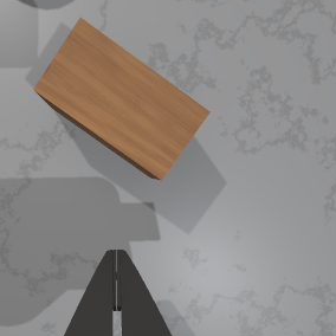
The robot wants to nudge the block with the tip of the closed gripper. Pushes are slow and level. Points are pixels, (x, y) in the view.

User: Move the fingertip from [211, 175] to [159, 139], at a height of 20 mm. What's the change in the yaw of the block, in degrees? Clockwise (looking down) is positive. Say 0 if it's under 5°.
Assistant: 0
